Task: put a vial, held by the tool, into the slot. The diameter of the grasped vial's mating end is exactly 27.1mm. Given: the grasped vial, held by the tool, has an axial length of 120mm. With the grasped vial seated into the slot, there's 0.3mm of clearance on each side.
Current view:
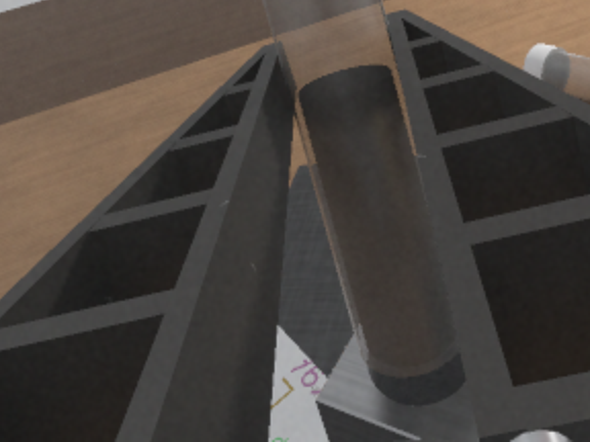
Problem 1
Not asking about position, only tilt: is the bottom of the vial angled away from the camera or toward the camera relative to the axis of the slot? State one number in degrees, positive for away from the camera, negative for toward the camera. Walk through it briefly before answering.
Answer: Bottom at (413, 337)
50 mm back along its center line: (361, 145)
If it were straight, that would be at (366, 163)
The difference has a component of 22.3 px away from the camera
At about 2.39 px/mm, that's 22.3 / 2.39 = 9.3 mm
Its top leans asin(9.3 / 50) = 11° that way, so its bottom points toward the camera
Final answer: -11
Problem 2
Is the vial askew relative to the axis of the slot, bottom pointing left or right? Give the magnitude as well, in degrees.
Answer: 0 deg
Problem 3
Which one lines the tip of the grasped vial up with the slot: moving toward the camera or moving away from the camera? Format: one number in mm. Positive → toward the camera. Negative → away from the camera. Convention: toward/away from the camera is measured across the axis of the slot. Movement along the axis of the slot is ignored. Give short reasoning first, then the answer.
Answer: Bottom at (413, 337), slot at (419, 353)
Gap along the axis ≈ 9.2 mm
Pushed straight in, it lands at (421, 366)
Its miss has a component of 13.4 px toward the camera
Scale that way ≈ 3.54 px/mm
Offset = 13.4 / 3.54 = 3.8 mm
Final answer: -3.8
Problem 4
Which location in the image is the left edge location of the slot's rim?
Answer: (367, 368)
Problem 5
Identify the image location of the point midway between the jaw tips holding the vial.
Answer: (340, 51)
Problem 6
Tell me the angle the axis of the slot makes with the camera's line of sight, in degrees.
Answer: 42
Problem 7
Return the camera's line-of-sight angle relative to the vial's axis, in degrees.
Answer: 54
